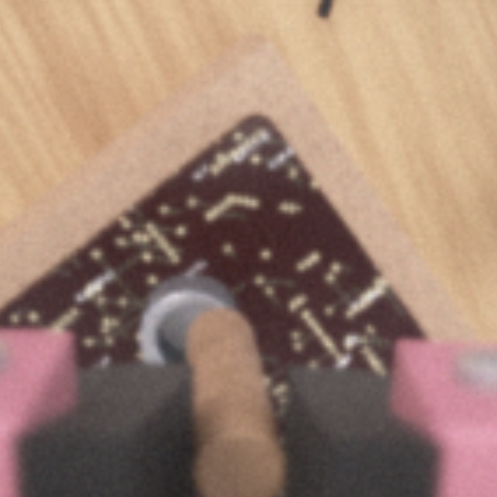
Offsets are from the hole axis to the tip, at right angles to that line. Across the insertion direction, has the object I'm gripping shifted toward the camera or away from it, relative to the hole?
It has shifted toward the camera.
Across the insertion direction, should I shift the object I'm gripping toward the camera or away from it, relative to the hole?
I should shift it away from the camera.
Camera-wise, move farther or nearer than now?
Farther
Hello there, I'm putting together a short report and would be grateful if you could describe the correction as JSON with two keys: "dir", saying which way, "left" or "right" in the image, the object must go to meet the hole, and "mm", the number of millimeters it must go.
{"dir": "left", "mm": 4.5}
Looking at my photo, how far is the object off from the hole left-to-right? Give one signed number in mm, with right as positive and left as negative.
+4.5 mm
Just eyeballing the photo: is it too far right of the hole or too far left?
It's too far right.
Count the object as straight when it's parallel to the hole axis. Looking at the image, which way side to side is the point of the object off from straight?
Left
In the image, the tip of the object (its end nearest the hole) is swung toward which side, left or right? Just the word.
left
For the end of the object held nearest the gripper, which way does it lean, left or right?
right
